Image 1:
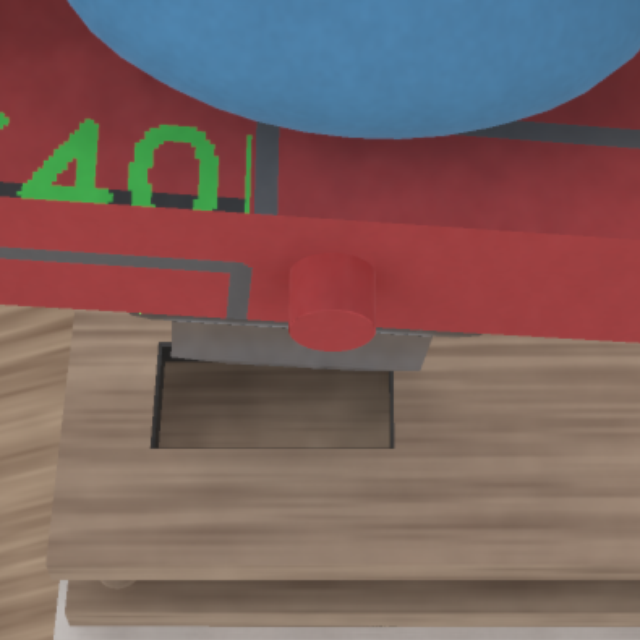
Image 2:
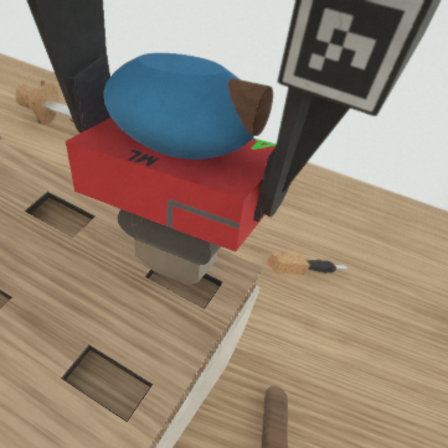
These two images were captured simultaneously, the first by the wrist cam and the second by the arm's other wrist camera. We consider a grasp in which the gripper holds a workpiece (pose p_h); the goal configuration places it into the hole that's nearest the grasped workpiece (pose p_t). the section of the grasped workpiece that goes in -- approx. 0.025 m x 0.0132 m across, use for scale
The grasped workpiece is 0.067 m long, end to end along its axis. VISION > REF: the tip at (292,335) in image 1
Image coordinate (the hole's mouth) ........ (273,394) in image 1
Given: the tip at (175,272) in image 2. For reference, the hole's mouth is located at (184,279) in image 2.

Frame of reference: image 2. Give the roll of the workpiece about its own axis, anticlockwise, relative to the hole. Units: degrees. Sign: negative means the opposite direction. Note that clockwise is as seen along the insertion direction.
+1

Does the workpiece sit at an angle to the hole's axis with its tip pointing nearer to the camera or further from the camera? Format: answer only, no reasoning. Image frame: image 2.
Nearer

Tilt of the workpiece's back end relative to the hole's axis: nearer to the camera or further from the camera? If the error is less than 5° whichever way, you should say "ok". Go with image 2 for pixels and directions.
Further

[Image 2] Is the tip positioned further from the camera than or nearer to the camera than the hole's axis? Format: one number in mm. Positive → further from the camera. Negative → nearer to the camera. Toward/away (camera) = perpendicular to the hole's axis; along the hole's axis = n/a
-1.5

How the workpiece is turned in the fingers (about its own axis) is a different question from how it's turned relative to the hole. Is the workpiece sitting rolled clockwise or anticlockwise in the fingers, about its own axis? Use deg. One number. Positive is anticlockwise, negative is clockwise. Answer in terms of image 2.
0
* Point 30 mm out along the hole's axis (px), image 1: (257,199)
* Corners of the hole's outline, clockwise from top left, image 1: (161,344), (389,343), (390,445), (153,446)
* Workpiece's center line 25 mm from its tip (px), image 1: (315,203)
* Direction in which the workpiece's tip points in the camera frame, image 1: [-0.11, 0.31, 0.94]
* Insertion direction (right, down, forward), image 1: [0.01, 0.47, 0.88]
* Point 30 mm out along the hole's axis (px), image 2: (188,224)
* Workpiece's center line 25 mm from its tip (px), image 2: (176,213)
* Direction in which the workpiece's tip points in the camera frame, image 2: [-0.02, 0.70, 0.72]
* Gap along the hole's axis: 6.4 mm
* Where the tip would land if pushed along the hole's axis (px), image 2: (175,282)
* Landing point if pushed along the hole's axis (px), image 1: (294,372)
